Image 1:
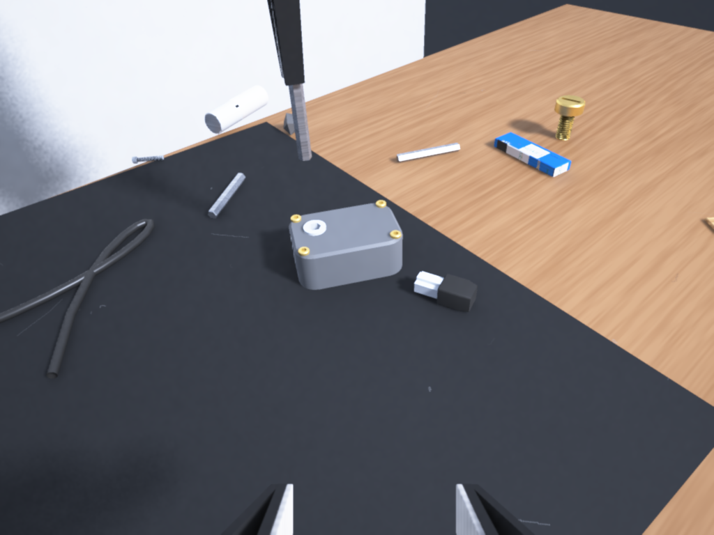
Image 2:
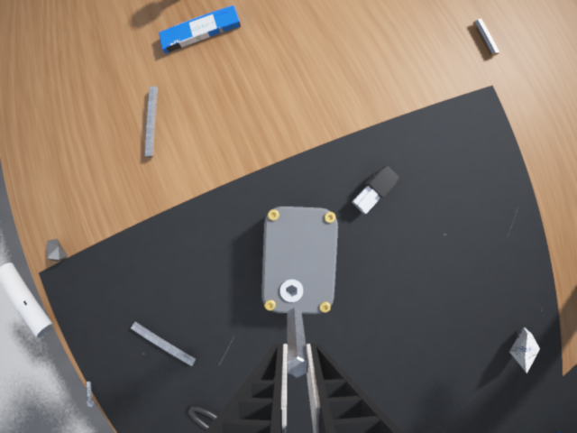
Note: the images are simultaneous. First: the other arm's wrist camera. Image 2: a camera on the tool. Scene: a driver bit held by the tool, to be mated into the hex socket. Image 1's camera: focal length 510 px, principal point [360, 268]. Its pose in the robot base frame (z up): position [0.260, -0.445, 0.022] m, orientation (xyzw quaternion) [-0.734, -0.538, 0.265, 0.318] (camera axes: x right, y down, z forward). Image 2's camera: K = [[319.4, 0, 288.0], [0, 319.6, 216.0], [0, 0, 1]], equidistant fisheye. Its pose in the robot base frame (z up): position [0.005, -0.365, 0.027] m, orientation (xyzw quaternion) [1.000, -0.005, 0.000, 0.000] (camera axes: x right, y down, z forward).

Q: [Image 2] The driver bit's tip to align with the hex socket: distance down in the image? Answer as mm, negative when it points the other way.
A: -0.2

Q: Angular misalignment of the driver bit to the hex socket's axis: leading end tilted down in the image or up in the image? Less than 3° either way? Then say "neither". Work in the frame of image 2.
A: neither

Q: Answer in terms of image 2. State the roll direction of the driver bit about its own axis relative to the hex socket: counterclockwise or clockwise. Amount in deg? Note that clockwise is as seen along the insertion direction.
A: Counterclockwise, 2.4°

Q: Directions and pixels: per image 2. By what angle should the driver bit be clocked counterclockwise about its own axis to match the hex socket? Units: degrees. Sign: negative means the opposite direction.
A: -2.4

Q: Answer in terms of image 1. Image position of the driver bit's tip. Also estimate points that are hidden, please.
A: [305, 158]

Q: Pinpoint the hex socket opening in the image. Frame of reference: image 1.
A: [314, 226]

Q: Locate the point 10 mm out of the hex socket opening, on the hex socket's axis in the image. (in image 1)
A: [312, 213]

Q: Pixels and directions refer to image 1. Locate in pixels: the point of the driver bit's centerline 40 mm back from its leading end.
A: [295, 87]

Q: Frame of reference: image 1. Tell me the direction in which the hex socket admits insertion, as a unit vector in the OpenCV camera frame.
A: [0.05, 0.75, 0.66]

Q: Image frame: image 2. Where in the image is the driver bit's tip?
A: [294, 314]

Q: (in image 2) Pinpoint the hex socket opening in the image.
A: [291, 291]

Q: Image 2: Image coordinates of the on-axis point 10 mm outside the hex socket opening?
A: [291, 294]

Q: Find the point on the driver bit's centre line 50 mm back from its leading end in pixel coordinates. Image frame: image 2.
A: [297, 361]

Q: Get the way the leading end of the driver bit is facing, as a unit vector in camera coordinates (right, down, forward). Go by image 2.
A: [0.00, 0.00, 1.00]

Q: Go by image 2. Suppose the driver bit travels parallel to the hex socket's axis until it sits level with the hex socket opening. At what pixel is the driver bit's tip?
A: [292, 291]

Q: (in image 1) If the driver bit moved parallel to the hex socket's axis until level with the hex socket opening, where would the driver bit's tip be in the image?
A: [314, 227]
